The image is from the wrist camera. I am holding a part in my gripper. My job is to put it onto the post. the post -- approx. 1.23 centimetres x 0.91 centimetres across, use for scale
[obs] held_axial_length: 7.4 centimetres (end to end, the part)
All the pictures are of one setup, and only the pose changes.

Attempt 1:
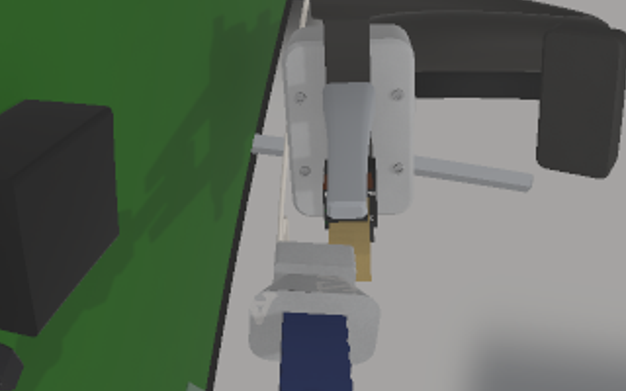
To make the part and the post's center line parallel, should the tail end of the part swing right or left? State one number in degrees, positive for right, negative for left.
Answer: -3
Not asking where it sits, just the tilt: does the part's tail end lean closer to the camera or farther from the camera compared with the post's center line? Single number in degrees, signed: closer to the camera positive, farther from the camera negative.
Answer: +2
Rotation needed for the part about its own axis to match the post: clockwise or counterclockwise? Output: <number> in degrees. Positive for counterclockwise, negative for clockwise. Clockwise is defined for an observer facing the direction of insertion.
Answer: +8
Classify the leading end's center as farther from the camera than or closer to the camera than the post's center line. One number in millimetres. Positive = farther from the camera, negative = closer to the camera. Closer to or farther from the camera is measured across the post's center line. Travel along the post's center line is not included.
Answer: -0.7
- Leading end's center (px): [312, 271]
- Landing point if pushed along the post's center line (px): [313, 264]

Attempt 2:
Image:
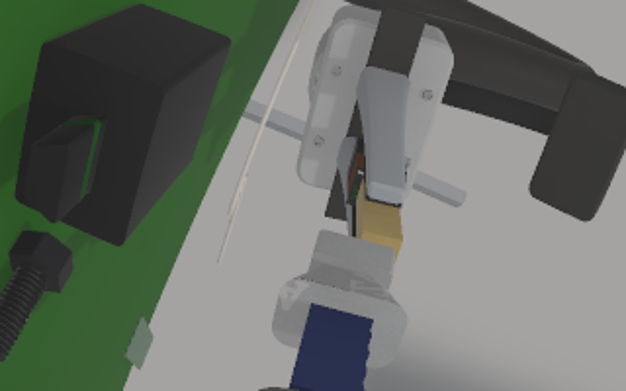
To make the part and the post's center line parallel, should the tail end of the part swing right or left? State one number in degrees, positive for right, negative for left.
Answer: +5
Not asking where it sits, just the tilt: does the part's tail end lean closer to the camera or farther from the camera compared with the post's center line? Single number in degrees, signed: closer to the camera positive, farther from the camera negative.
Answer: +1
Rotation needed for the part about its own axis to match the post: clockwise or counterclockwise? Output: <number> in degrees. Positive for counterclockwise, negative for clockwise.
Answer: 0
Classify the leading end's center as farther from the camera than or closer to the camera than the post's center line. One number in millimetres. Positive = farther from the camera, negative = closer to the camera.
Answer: -3.9
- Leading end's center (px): [350, 265]
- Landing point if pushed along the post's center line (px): [351, 237]

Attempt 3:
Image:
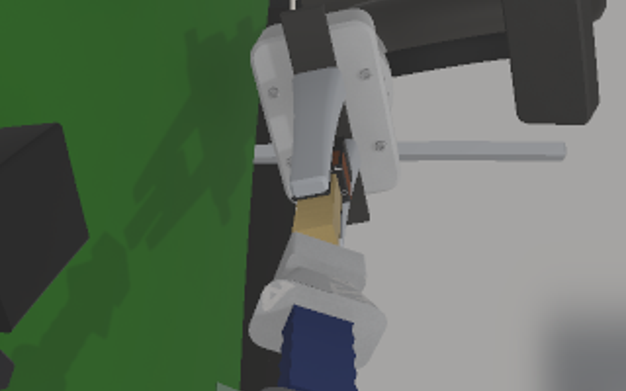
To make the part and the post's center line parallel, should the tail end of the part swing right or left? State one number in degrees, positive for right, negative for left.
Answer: -2
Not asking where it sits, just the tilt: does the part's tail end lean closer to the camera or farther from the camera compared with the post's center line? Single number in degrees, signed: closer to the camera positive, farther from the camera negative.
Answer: +1
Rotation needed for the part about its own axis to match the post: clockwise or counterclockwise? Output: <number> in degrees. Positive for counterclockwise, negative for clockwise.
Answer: +34
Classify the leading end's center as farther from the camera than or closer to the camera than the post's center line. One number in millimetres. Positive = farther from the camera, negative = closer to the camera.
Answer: +0.8
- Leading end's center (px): [318, 269]
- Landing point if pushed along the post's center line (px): [320, 243]

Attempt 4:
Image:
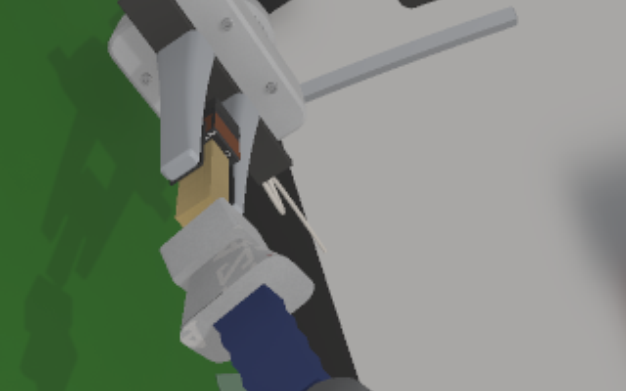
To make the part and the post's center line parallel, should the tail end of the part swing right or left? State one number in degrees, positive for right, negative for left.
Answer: -20
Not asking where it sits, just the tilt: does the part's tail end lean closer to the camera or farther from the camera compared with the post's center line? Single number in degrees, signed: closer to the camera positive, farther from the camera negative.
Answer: -6
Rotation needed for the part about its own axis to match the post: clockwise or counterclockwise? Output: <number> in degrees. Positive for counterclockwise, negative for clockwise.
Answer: -1
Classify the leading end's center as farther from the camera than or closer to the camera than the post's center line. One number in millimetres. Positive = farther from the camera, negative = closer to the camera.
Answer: -1.7
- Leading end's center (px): [209, 239]
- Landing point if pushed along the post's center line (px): [209, 213]

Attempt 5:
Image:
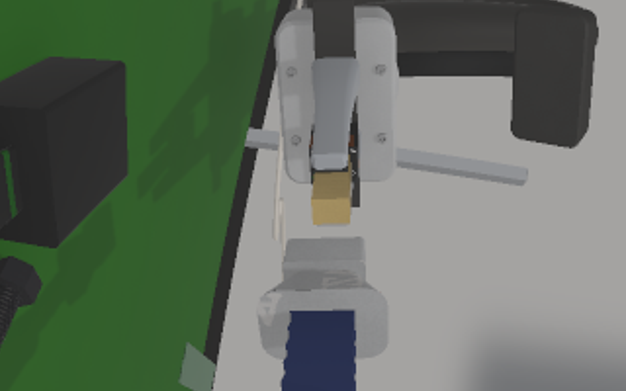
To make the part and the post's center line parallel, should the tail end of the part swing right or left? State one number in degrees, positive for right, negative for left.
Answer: 0
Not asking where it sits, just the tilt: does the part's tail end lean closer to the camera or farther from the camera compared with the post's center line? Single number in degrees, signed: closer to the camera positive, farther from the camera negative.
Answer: 0
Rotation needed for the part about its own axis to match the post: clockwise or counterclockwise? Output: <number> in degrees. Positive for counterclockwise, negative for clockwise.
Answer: 0
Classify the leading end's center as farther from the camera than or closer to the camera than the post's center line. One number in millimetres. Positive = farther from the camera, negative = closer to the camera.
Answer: 0.0
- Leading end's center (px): [327, 265]
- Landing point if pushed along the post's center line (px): [330, 211]

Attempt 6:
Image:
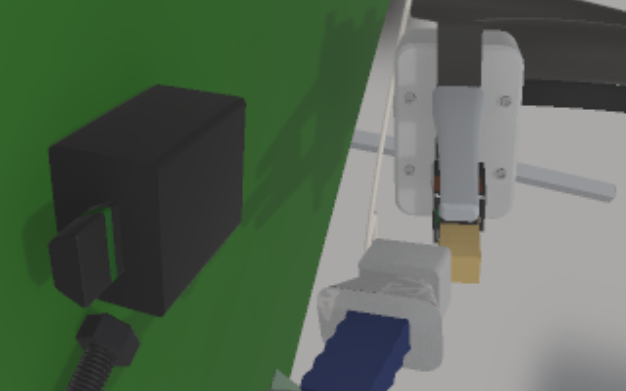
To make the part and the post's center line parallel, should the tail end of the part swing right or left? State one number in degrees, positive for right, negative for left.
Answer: +14
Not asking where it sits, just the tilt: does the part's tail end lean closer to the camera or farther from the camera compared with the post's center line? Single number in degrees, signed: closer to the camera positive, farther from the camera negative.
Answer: 0
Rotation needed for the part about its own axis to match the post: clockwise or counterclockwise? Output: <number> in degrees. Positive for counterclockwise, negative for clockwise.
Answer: -3
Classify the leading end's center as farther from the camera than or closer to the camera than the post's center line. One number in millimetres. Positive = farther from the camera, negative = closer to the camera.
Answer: -6.4
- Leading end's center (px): [413, 270]
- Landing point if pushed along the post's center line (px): [415, 249]

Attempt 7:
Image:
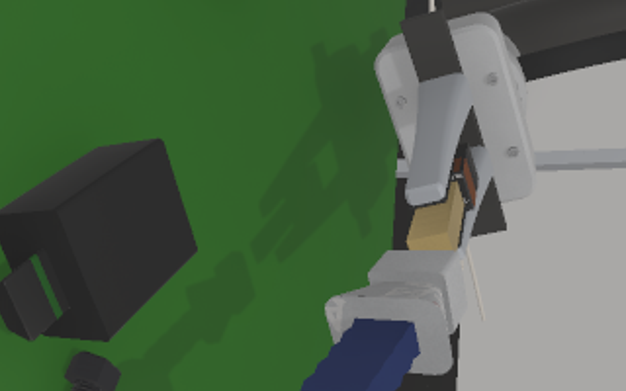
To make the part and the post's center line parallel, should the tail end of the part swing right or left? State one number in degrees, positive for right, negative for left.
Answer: +13
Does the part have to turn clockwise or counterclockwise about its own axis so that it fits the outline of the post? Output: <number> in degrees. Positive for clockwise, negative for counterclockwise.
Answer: -6
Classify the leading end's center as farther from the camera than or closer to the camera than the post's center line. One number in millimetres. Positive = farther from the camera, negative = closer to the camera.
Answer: +1.5
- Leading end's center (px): [427, 279]
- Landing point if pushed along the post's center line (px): [432, 255]

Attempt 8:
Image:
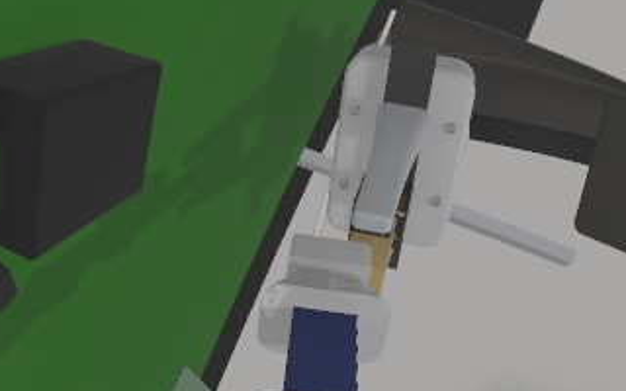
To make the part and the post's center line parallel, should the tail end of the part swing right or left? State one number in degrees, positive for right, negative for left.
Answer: -10
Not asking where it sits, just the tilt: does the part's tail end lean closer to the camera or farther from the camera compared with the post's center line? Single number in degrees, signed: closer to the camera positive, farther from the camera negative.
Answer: -1
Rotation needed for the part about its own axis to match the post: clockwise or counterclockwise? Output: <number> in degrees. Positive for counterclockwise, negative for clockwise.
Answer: +2
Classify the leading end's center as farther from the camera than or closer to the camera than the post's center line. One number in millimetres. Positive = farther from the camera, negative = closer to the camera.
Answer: -1.9
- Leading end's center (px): [327, 265]
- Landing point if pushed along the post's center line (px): [328, 262]
